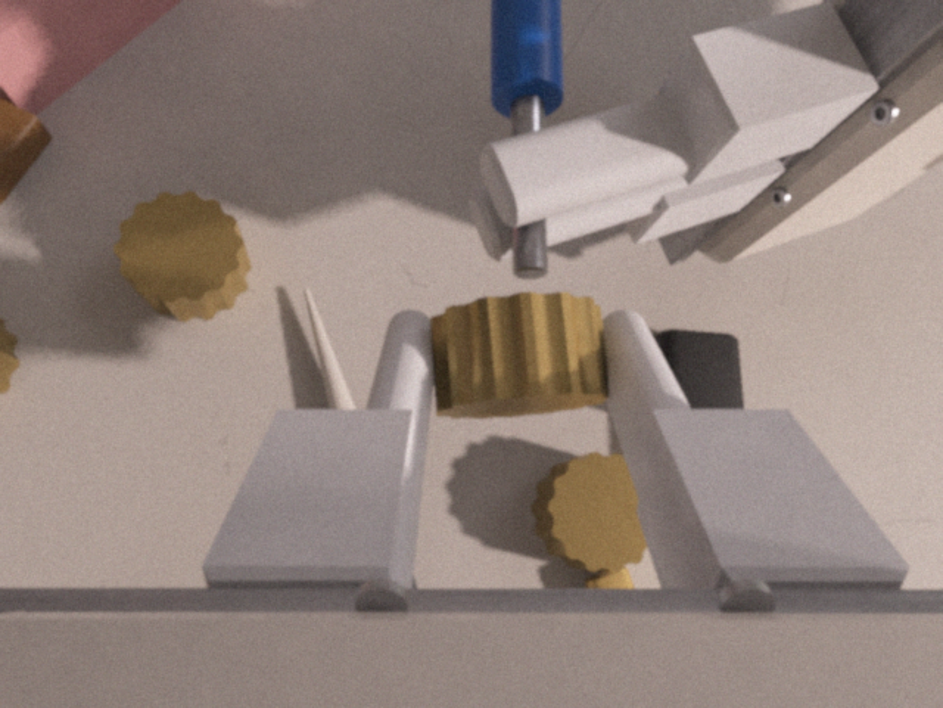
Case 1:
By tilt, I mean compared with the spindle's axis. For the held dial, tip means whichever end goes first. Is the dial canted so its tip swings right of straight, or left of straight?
Left

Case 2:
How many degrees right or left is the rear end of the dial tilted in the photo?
5° right.

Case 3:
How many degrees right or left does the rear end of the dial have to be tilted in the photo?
5° left.

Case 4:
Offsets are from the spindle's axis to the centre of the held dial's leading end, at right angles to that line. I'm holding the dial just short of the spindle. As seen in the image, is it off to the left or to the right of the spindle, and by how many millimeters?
To the left, 3 mm

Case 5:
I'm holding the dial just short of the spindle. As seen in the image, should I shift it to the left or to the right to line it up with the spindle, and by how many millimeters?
To the right, 3 mm

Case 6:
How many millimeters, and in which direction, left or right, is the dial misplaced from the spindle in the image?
3 mm, left
